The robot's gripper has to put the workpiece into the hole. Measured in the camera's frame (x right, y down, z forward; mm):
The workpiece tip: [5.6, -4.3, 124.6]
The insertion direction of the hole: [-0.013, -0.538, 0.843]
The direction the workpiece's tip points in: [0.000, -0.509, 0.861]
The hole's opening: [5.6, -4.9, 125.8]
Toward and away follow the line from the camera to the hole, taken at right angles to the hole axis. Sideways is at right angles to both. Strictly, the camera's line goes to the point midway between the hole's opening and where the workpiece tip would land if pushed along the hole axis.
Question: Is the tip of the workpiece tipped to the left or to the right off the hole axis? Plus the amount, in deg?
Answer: right, 1°
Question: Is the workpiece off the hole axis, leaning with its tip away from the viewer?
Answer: yes
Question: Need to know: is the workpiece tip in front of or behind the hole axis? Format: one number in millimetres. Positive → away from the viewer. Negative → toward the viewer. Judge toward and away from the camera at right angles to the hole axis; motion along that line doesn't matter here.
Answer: -0.1
